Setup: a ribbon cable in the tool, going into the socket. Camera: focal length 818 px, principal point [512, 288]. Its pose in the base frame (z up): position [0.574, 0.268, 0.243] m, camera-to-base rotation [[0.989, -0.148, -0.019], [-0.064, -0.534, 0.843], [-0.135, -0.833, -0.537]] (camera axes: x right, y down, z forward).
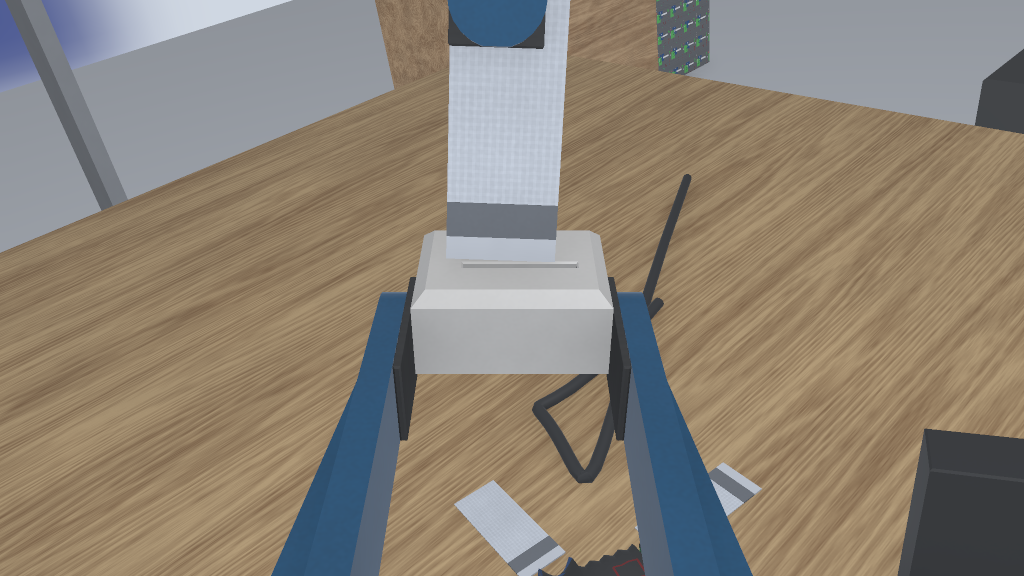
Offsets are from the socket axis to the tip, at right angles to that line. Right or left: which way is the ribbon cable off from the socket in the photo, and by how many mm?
Left, 3.4 mm
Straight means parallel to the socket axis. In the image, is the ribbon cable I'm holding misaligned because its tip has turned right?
No
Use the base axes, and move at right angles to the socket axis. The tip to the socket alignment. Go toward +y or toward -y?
-y
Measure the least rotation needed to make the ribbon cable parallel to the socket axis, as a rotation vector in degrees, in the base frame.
[14, -3, -2]
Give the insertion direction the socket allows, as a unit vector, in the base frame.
[-0.14, 0.00, -0.99]
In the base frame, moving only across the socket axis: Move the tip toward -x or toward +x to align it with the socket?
+x
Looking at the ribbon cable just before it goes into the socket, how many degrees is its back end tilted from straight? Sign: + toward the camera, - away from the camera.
-15°
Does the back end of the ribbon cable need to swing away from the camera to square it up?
No
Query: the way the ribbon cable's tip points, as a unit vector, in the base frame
[-0.19, -0.25, -0.95]
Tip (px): [500, 259]
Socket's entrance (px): [519, 264]
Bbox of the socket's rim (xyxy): [462, 262, 577, 267]
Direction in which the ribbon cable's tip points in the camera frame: [-0.04, 0.95, 0.31]
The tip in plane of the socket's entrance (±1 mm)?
Yes
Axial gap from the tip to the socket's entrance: 0.6 mm
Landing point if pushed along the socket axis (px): [500, 262]
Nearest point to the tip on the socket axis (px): [519, 261]
